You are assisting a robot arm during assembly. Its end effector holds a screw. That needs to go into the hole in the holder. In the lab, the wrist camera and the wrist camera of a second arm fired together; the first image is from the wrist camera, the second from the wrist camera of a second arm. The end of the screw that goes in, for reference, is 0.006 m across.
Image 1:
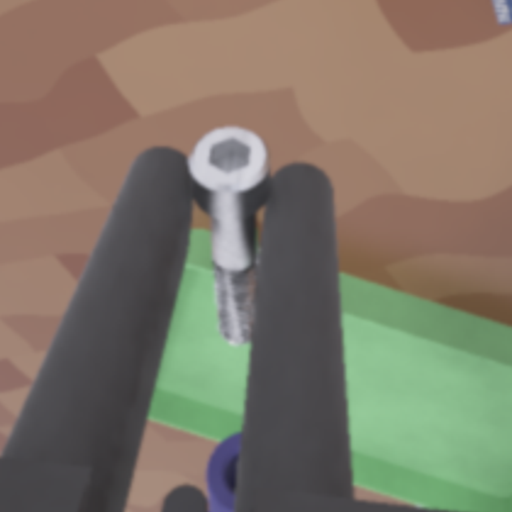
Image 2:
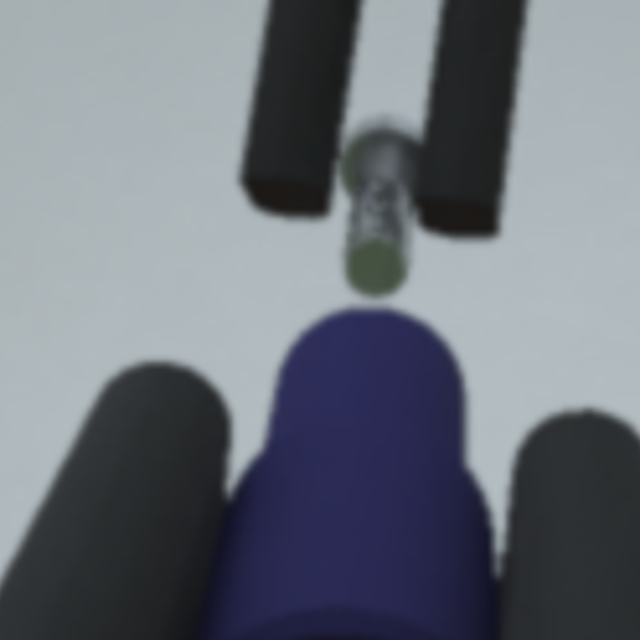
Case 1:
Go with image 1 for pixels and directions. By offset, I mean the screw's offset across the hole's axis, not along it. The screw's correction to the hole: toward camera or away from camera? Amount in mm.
Toward camera, 3.4 mm.
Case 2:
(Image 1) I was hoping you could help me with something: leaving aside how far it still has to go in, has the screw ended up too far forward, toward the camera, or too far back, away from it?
back
